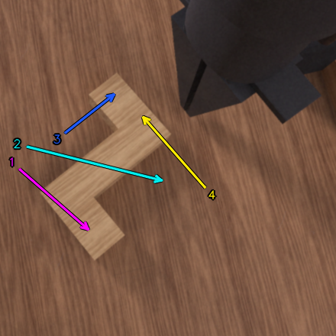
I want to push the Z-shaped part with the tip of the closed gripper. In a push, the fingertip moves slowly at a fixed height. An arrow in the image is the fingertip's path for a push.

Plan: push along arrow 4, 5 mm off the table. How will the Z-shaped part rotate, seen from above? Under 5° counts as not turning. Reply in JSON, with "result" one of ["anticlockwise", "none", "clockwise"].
{"result": "anticlockwise"}
